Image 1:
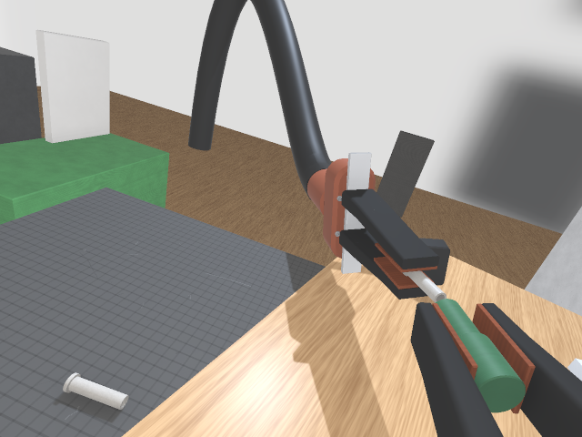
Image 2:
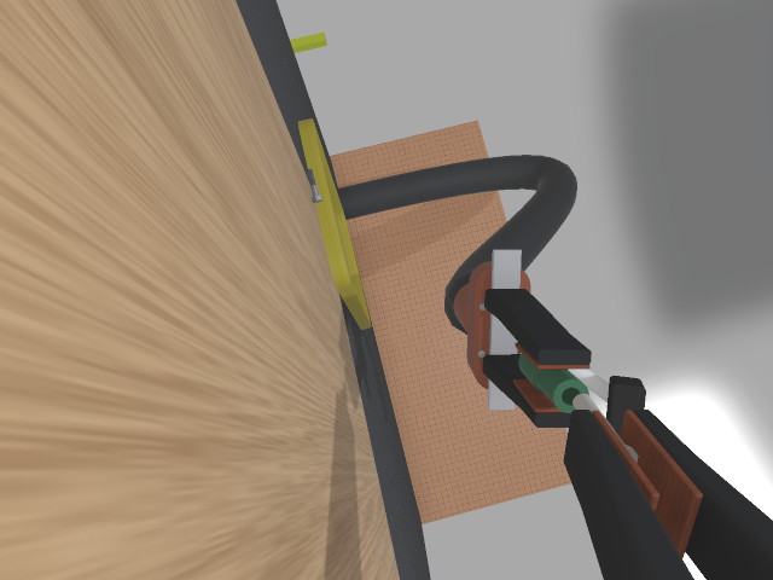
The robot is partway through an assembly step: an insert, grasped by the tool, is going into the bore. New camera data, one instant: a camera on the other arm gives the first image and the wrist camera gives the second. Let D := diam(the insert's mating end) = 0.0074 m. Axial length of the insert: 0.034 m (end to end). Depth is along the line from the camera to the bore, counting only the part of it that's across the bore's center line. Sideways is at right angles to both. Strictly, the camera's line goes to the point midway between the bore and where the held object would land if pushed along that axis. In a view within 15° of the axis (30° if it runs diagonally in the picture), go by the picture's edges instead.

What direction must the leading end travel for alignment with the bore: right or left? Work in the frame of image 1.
Left
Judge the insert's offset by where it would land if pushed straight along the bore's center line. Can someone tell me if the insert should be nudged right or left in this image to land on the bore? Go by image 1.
It should be nudged left.
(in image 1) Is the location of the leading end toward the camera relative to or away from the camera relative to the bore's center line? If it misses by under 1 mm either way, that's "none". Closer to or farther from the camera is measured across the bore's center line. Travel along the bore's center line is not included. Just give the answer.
Away
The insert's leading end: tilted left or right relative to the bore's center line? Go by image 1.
Right
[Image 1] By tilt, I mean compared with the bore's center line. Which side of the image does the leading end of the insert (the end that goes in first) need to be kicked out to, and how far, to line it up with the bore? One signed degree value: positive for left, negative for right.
9°
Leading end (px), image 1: x=440, y=298
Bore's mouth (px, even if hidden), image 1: x=444, y=311
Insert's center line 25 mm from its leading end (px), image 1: x=415, y=274
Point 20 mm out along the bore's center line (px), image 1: x=429, y=289
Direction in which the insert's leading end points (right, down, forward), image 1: [0.19, 0.35, -0.92]
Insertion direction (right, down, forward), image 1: [0.00, 0.36, -0.93]
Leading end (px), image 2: x=582, y=401
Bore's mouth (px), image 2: x=571, y=396
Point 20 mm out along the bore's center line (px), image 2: x=592, y=417
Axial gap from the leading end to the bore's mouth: 12.3 mm
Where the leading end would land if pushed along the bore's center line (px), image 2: x=569, y=389
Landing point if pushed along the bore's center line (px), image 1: x=450, y=313
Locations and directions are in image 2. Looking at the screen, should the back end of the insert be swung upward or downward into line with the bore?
upward
